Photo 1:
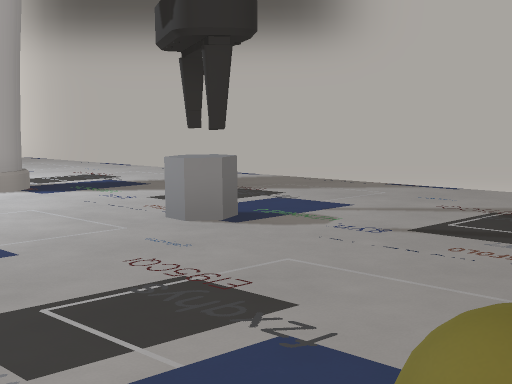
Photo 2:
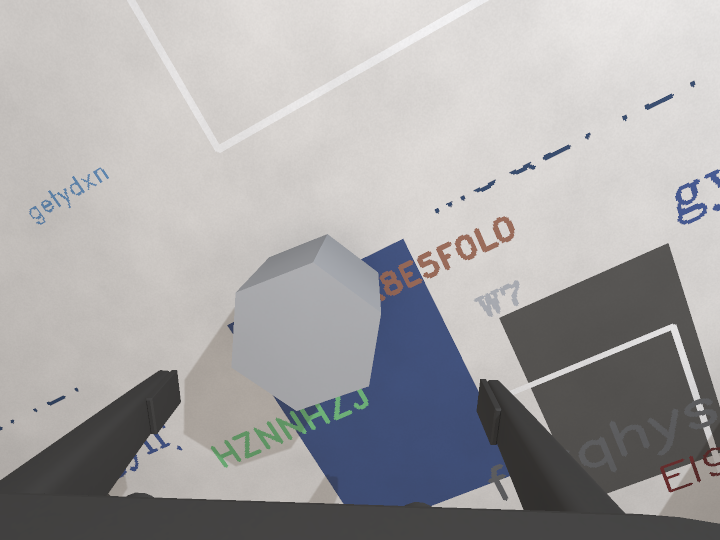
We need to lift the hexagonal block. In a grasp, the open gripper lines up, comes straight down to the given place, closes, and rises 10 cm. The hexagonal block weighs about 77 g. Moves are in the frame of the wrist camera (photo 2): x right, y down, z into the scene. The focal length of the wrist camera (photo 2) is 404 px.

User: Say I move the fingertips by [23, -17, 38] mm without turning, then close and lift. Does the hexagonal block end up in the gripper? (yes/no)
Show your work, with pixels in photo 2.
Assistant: Open fingertips: [283, 312] and [508, 318]
Their height above the table: 24 mm
Way in: a finger hits the hexagonal block at [268, 323].
Answer: no

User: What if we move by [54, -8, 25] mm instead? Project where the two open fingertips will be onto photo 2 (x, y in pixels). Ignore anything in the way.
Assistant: [366, 343] and [612, 349]

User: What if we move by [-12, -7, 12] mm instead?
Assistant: [160, 353] and [429, 360]

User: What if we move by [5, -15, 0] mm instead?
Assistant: [197, 333] and [495, 341]

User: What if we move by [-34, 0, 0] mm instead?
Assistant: [59, 385] and [356, 394]
